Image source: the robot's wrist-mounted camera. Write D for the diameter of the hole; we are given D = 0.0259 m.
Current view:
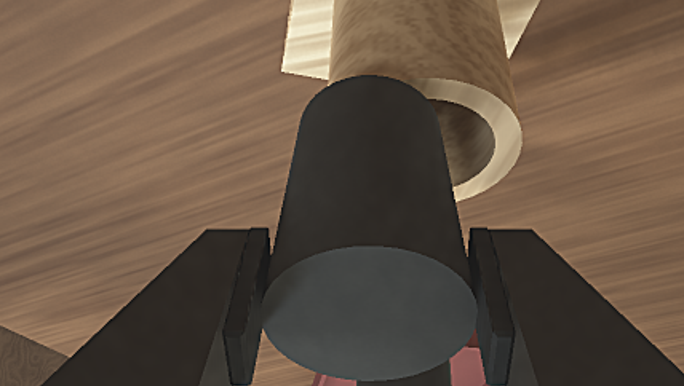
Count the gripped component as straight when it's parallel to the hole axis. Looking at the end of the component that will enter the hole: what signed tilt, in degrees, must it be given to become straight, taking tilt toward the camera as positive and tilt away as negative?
11.2°

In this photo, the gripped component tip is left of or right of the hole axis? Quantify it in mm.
9.1 mm left

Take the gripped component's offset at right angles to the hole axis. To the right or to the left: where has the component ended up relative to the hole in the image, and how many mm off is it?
To the left, 9.1 mm

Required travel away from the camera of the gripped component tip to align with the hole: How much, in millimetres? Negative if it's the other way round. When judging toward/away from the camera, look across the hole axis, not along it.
7.2

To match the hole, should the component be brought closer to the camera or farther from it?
Farther
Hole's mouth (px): (422, 149)
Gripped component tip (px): (369, 134)
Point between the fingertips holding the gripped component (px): (369, 250)
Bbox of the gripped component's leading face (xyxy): [299, 75, 439, 187]
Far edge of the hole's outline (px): (421, 192)
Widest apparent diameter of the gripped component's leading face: 140 px
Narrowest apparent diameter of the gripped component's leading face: 111 px
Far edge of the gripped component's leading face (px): (372, 187)
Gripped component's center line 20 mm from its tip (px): (369, 218)
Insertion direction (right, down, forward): [0.01, -0.77, 0.64]
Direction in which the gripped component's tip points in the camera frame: [0.00, -0.63, 0.78]
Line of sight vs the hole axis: 49.8 degrees
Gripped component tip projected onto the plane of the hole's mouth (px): (369, 124)
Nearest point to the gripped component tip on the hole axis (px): (422, 160)
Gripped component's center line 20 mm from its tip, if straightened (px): (368, 235)
